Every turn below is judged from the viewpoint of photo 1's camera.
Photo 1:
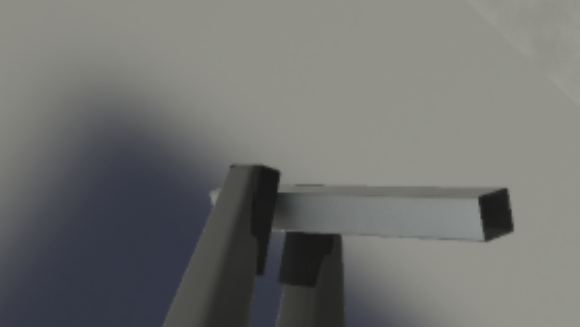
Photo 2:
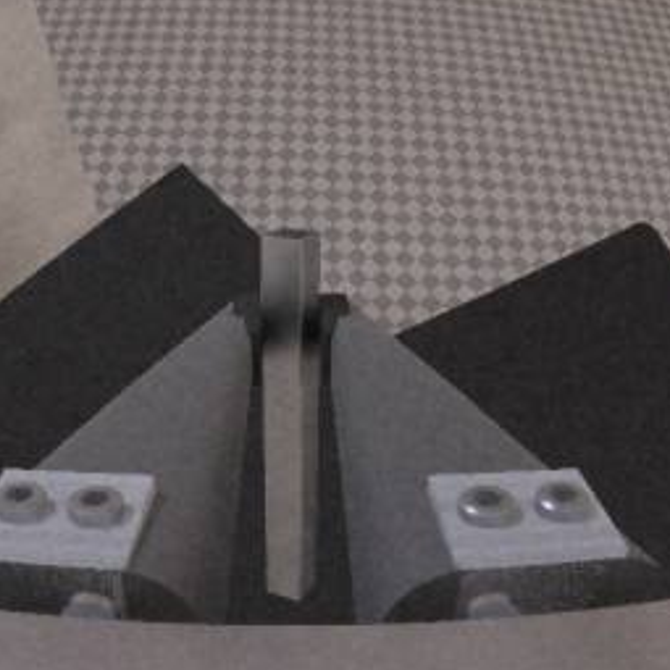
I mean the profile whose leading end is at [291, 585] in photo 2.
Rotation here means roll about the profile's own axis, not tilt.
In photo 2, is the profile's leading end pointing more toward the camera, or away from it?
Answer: away
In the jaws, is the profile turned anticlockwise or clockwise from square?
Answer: anticlockwise
